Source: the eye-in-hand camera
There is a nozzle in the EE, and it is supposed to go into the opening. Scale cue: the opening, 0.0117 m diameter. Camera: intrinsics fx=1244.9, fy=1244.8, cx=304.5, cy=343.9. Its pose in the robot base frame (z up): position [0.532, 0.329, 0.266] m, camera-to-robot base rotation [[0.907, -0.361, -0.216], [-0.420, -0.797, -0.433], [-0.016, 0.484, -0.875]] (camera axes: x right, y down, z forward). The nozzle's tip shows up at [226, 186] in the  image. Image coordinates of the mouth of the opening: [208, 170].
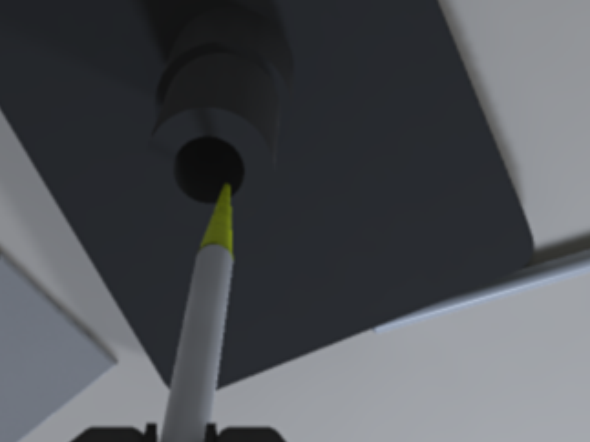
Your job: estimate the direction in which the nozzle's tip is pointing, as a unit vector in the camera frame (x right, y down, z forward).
[0.00, -0.45, 0.89]
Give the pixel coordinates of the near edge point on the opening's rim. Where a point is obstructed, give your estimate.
[215, 137]
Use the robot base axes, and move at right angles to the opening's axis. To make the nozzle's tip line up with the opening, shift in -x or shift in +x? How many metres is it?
-x, 0.002 m
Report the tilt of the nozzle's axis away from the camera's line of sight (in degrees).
20°
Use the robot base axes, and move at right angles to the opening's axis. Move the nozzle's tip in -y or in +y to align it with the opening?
+y
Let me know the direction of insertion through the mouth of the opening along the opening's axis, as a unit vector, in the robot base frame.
[0.00, 0.00, -1.00]
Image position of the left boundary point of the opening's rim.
[173, 162]
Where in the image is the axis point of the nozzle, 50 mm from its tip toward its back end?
[204, 319]
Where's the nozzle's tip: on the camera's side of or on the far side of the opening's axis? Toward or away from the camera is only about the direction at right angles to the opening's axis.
Far side
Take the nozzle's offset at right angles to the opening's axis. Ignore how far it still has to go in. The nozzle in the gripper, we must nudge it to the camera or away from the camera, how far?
To the camera, 1 mm.
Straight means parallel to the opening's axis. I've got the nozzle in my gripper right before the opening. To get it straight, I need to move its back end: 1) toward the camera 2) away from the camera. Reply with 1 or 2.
2
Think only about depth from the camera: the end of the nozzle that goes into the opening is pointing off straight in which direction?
Away from the camera
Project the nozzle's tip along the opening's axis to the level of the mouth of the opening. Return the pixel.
[227, 182]
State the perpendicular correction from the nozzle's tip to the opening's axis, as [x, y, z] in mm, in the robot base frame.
[-1.8, 3.2, 0.0]
